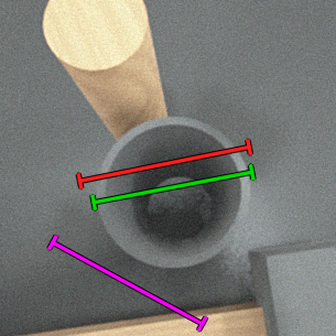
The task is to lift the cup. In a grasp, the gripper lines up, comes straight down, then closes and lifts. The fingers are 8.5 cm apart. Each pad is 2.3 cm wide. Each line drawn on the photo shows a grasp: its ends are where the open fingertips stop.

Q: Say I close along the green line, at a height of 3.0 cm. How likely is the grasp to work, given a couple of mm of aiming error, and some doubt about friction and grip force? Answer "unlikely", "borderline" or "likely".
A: likely
